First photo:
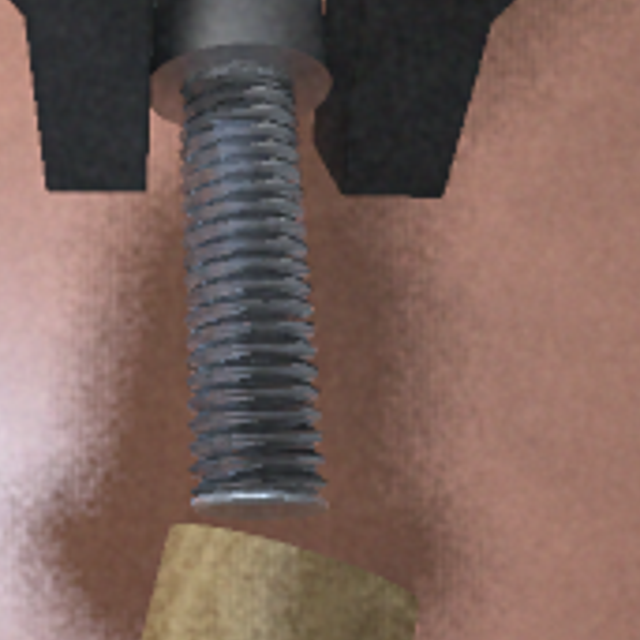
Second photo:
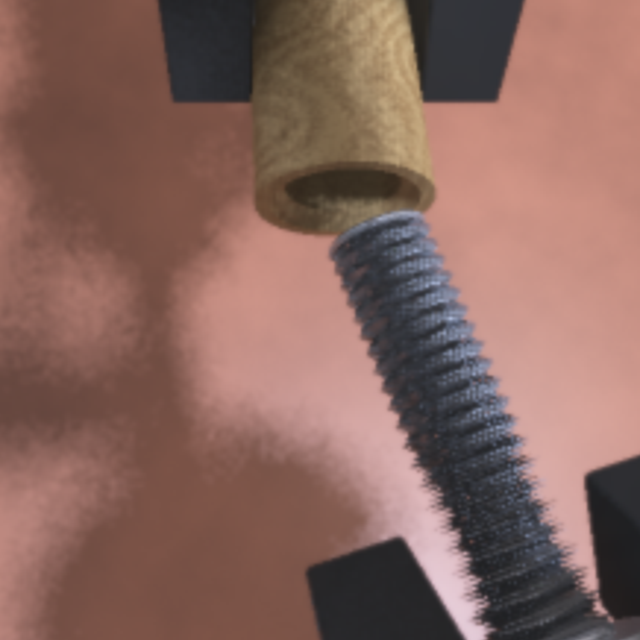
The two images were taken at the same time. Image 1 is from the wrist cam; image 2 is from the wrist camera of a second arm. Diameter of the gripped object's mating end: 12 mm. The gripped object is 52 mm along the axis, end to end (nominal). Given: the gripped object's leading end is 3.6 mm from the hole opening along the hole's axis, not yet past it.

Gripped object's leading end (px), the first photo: (259, 511)
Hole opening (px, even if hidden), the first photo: (290, 566)
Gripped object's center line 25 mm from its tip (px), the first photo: (244, 238)
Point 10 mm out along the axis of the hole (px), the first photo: (314, 449)
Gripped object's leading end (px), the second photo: (375, 233)
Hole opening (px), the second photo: (344, 202)
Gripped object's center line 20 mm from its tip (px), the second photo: (451, 411)
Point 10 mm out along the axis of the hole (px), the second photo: (352, 286)
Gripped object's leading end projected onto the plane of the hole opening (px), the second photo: (372, 204)
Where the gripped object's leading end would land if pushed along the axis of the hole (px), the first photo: (249, 554)
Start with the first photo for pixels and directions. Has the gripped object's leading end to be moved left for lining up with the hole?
No
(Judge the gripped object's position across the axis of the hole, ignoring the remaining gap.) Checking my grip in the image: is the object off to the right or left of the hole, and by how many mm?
Left, 3.4 mm
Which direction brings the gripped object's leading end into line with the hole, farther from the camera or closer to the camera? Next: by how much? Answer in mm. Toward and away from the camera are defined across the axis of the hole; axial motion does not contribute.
0.1 mm closer
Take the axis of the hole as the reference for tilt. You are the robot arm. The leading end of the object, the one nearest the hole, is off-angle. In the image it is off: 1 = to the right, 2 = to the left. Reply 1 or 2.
1
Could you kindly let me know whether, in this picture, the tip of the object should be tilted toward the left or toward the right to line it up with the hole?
The tip should be tilted toward the left.
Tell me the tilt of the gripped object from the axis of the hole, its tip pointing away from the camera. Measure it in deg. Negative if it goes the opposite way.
3
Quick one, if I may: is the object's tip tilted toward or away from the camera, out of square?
Away
